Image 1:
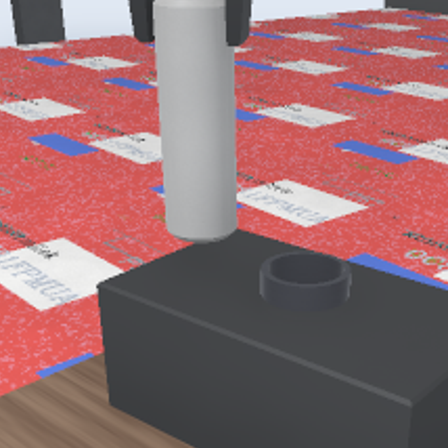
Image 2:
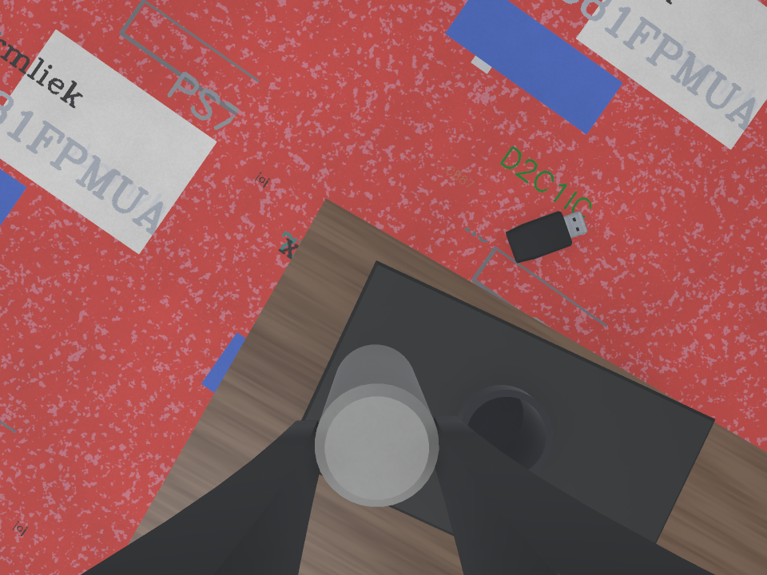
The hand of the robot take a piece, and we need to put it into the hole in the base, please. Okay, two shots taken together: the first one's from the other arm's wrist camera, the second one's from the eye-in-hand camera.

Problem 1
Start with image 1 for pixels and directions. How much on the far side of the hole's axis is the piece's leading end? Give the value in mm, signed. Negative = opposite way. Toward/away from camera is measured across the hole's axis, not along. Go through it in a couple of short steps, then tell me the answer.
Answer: Image 1: tip at (202, 232), hole at (305, 268)
Image 2: tip at (375, 384), hole at (506, 436)
Let g be the gap along the axis, d the offset away from image 1's camera, and s the offset to the right in image 1
s ≈ -32.4 mm
In image 1 it looks 10.8 mm out along the axis: 0.92 g + 0.39 d + 0.03 s = 10.8
In image 2 it looks -33.5 mm out along the axis: 0.3 g - 0.87 d + 0.39 s = -33.5
Solving: g = 2.3 mm, d = 24.8 mm
Answer: 24.8

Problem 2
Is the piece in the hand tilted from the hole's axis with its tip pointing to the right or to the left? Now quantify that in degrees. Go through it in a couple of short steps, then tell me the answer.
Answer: Tip at (202, 232)
50 mm back along its center line: (195, 70)
If it were straight, that would be at (195, 70)
The difference has a component of 0.0 px to the left
At about 3.4 px/mm, that's 0.0 / 3.4 = 0.0 mm
Its tail end leans asin(0.0 / 50) = 0° that way
Answer: 0 degrees
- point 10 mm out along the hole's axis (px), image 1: (306, 236)
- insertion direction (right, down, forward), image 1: [-0.01, 0.87, 0.49]
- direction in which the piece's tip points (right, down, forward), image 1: [-0.01, 0.87, 0.49]
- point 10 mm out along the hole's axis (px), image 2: (513, 445)
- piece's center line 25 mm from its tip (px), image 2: (375, 400)
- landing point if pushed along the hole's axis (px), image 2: (375, 382)
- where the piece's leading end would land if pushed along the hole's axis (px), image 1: (202, 238)

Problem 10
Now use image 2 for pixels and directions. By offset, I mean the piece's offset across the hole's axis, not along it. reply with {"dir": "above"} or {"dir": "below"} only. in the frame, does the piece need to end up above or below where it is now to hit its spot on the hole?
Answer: {"dir": "below"}

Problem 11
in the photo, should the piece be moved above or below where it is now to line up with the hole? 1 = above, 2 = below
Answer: 2
